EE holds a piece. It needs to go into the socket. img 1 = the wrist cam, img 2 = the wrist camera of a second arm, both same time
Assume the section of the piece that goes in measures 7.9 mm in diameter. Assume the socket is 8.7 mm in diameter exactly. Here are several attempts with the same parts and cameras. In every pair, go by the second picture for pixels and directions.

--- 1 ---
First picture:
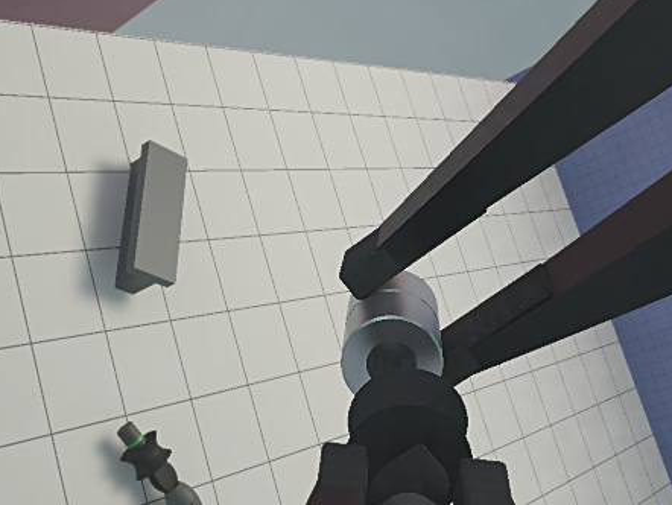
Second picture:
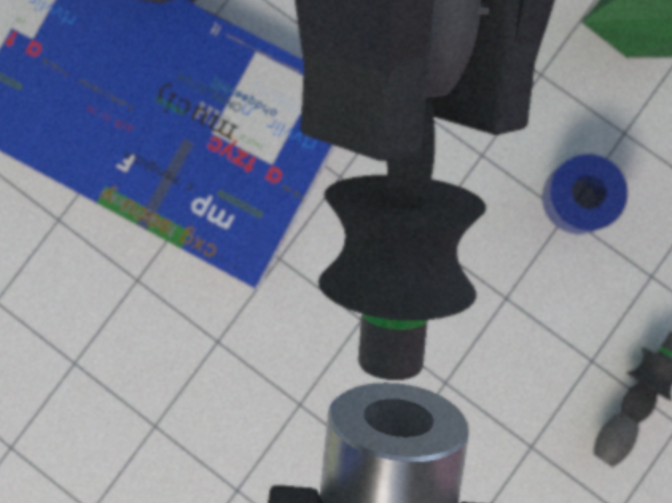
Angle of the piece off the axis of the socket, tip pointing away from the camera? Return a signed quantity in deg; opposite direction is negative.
-1
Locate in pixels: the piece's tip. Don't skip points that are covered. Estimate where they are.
(390, 365)
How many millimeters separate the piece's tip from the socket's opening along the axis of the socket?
8 mm

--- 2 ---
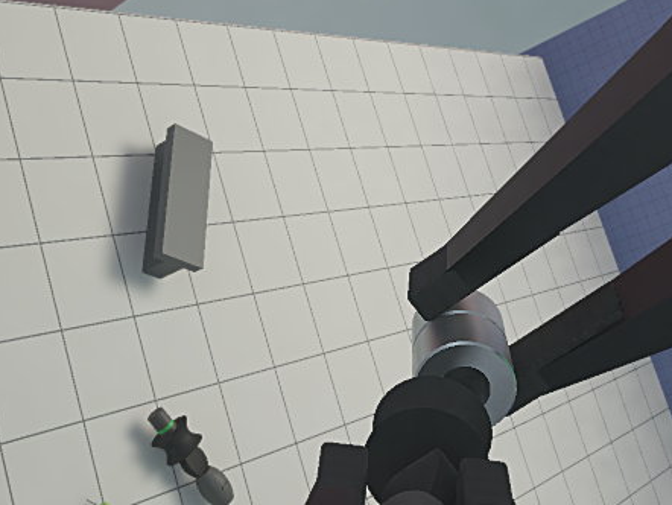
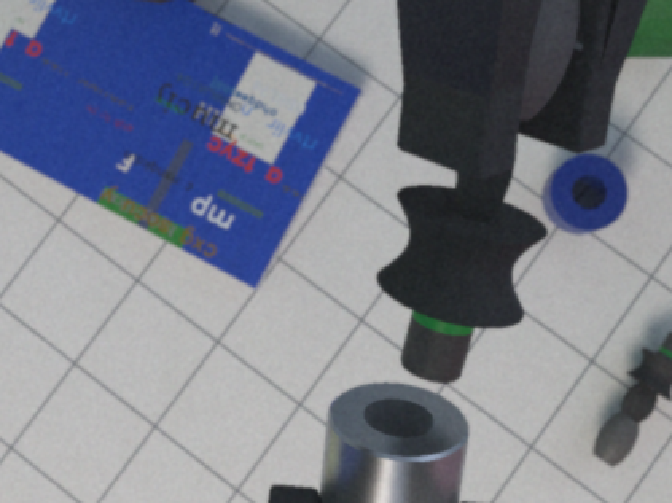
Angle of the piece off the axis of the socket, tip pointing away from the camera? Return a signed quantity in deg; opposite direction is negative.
-4
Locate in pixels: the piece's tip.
(430, 368)
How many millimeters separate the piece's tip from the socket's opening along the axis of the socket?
5 mm
